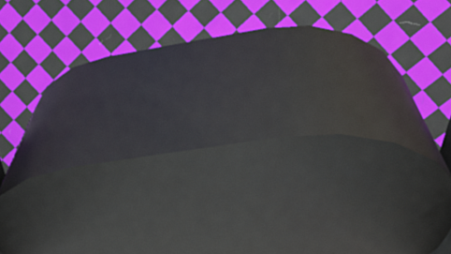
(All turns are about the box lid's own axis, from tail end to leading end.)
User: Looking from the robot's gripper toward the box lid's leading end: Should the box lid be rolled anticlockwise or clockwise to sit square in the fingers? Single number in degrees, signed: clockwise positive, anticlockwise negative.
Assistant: 13

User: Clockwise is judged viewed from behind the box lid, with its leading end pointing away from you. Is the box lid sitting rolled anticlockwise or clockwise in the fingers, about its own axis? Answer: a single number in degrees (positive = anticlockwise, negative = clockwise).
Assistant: 13

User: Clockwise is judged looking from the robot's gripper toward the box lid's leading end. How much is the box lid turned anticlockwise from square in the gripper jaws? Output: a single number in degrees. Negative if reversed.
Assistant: 13
